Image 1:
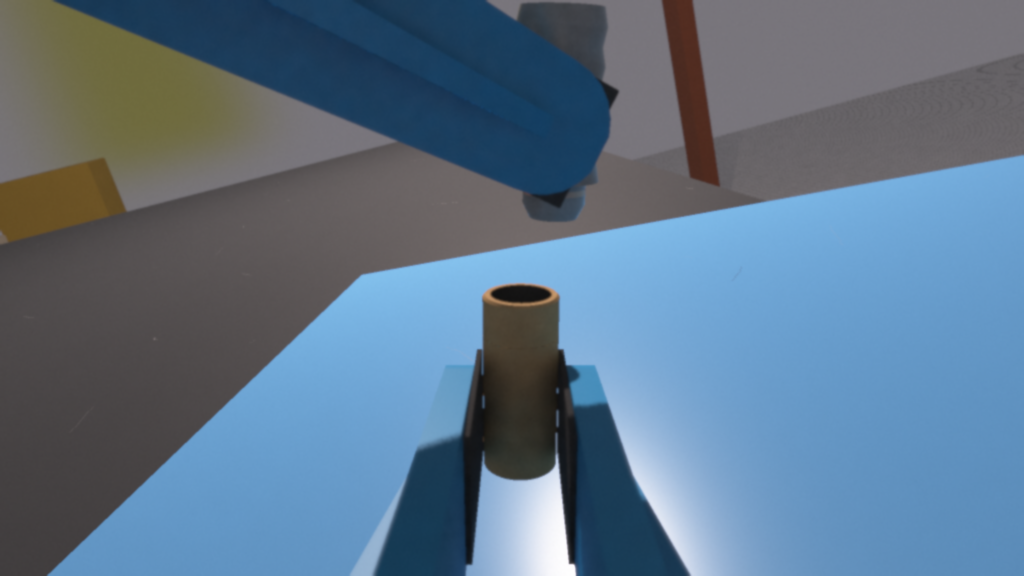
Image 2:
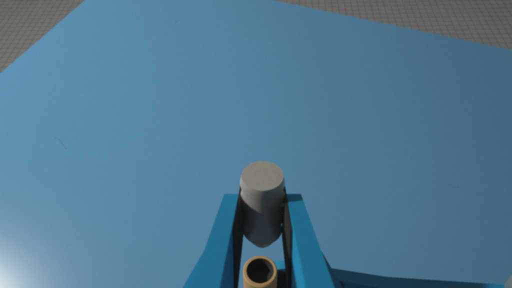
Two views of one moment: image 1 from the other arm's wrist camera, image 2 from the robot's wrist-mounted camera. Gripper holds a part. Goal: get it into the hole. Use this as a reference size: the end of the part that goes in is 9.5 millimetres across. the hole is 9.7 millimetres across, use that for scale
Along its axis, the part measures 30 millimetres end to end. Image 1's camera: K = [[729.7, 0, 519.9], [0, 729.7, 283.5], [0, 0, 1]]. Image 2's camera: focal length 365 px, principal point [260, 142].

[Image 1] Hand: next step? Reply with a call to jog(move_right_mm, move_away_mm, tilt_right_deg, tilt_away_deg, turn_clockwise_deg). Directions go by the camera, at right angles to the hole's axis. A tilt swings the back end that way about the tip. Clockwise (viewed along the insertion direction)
jog(-4.8, -0.5, -2, 0, 0)
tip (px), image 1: [552, 217]
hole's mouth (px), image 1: [521, 293]
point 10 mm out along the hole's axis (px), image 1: [521, 231]
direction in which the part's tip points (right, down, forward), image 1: [-0.03, 0.96, 0.29]
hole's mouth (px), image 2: [260, 270]
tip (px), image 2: [262, 238]
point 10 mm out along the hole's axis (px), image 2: [259, 254]
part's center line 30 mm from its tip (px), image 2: [262, 175]
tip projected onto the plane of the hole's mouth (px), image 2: [262, 258]
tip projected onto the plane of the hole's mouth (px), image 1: [551, 293]
